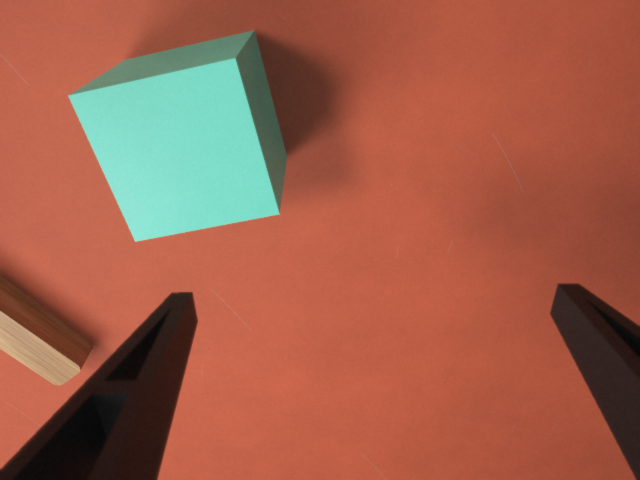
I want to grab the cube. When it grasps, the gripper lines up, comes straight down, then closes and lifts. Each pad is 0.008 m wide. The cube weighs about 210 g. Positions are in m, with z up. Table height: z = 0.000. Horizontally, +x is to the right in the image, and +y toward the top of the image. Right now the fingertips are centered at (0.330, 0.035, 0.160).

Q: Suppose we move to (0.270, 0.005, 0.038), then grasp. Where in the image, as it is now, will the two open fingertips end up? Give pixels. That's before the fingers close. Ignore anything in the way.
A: (124, 188) and (291, 184)

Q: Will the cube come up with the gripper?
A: Yes.
